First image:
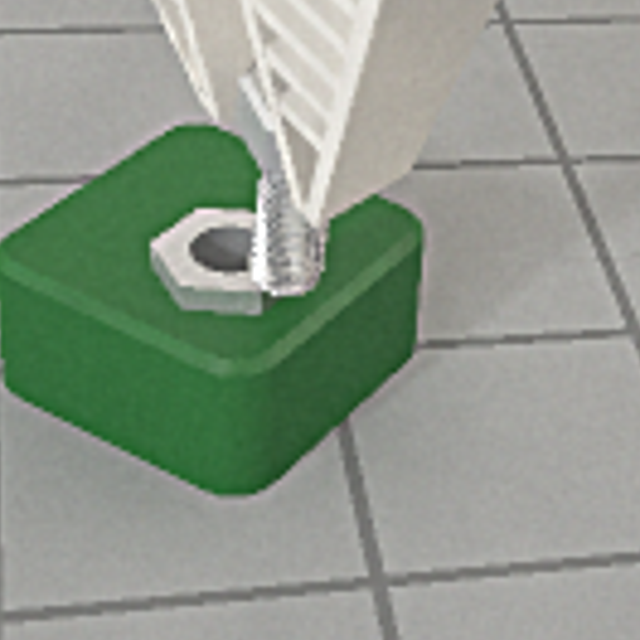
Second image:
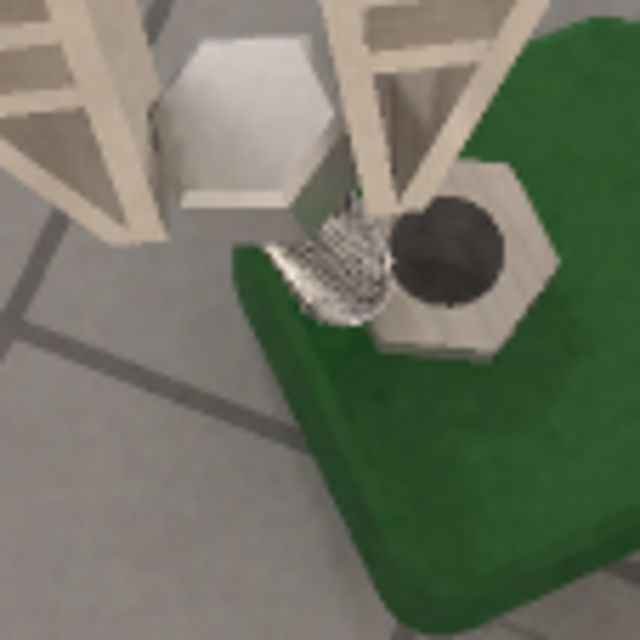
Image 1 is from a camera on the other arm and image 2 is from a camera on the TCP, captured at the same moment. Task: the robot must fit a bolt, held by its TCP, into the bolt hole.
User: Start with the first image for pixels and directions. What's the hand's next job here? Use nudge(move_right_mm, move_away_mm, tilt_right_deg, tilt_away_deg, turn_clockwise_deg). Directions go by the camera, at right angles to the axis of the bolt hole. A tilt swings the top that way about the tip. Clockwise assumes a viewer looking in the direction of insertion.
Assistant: nudge(-6.2, 5.4, -4, 16, 0)
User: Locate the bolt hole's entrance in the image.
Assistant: (229, 249)
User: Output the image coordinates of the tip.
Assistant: (285, 270)
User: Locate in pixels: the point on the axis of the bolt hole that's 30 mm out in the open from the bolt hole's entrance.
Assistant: (231, 17)
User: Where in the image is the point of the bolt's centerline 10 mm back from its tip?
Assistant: (293, 213)
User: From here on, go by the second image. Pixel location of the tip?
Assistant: (346, 280)
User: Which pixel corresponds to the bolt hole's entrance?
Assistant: (446, 251)
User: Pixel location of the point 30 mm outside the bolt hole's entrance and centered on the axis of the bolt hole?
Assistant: (482, 112)
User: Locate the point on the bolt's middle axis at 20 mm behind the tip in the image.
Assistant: (281, 177)
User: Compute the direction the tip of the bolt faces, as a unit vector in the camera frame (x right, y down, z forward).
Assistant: [0.18, 0.41, 0.90]
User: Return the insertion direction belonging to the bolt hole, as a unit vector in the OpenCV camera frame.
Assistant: [-0.09, 0.35, 0.93]
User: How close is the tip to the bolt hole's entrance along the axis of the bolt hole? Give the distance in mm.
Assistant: 1.1 mm
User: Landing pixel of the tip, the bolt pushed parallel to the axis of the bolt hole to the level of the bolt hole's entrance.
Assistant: (345, 285)
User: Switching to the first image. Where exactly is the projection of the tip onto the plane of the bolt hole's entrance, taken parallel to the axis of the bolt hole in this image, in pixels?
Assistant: (285, 278)
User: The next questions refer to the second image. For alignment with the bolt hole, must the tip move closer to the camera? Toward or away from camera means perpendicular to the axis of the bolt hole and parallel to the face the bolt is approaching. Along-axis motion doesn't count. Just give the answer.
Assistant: No
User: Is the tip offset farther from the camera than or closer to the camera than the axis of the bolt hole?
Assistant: Closer
